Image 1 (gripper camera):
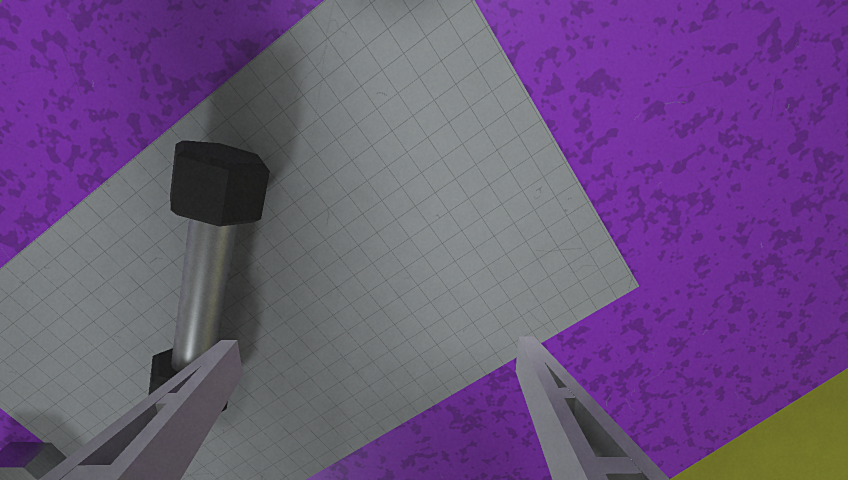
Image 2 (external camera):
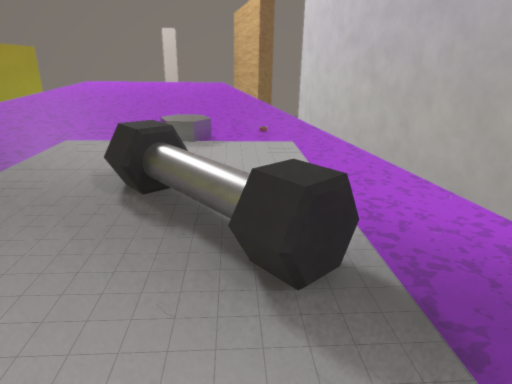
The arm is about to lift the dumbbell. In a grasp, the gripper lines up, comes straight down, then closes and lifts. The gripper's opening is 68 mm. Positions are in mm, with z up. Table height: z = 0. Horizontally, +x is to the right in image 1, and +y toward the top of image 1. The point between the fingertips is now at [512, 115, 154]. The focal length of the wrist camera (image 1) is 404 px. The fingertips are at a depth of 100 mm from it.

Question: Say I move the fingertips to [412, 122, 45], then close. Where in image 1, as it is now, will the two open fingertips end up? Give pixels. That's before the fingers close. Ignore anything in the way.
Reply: [124, 216] and [264, 215]

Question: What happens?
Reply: The fingers miss it, and close on air.

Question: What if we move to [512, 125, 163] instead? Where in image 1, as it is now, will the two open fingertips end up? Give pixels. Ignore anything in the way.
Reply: [215, 343] and [530, 339]

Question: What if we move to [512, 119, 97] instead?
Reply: [301, 260] and [482, 258]

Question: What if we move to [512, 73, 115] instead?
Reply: [300, 394] and [484, 391]

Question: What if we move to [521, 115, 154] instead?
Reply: [275, 357] and [551, 353]

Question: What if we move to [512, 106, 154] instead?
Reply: [246, 388] and [515, 384]

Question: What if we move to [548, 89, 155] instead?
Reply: [387, 445] and [645, 441]

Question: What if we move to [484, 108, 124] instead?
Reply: [192, 322] and [406, 320]
